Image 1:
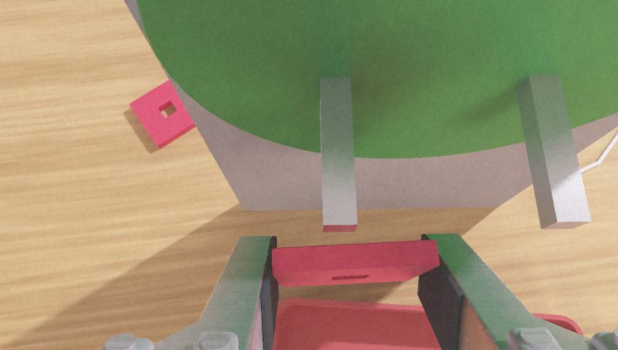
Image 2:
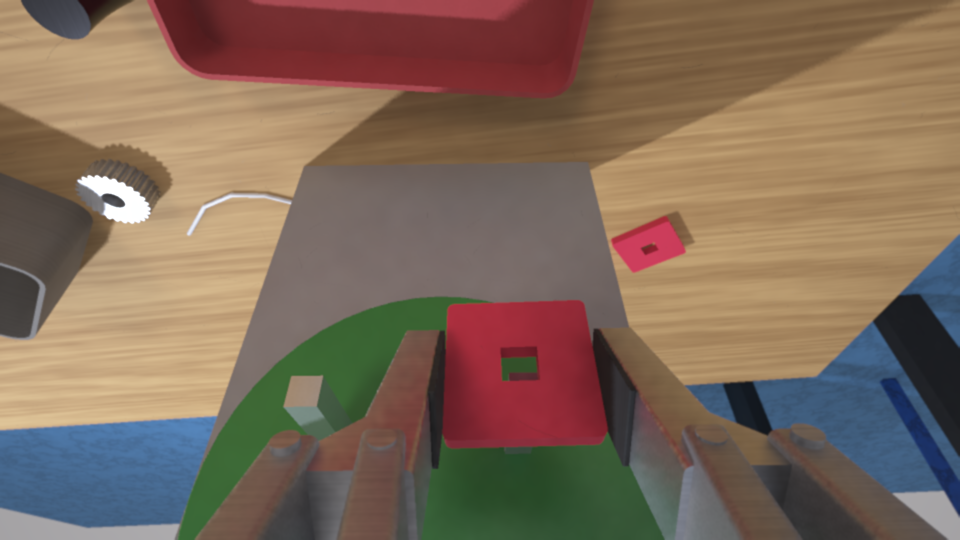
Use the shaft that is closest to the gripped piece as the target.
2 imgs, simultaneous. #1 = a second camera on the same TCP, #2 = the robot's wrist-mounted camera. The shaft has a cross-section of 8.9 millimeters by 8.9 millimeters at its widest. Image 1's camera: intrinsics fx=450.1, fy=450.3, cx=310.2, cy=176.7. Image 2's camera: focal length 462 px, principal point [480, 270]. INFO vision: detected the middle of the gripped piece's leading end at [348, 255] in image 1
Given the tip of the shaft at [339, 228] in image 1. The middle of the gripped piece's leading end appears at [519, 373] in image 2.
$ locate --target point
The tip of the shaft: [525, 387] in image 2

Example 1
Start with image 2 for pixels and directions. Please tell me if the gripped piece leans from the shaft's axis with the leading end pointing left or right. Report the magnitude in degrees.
right, 2.3°

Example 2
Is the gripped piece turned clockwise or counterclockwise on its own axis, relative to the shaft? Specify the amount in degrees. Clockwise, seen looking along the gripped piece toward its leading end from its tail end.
clockwise, 0.2°

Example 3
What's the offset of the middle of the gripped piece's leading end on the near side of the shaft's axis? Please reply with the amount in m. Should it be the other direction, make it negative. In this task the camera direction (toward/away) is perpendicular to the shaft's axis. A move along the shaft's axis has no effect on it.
-0.0002

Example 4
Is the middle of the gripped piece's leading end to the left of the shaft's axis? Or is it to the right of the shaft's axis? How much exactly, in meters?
left, 0.0023 m

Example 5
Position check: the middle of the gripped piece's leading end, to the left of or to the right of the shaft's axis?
left
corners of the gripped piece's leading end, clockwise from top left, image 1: [270, 247], [438, 239], [405, 261], [281, 268]
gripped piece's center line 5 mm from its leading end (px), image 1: [349, 274]
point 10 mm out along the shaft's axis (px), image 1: [340, 266]
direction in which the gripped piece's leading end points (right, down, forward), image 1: [-0.05, -0.95, 0.31]
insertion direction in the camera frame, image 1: [-0.01, -0.95, 0.32]
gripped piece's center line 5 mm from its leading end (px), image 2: [519, 364]
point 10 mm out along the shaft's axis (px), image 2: [528, 371]
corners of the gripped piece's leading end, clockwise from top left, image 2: [449, 315], [581, 311], [605, 444], [444, 449]
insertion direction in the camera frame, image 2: [0.01, 0.62, 0.78]
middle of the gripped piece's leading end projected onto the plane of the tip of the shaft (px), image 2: [517, 385]
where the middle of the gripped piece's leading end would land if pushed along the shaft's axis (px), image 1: [347, 229]
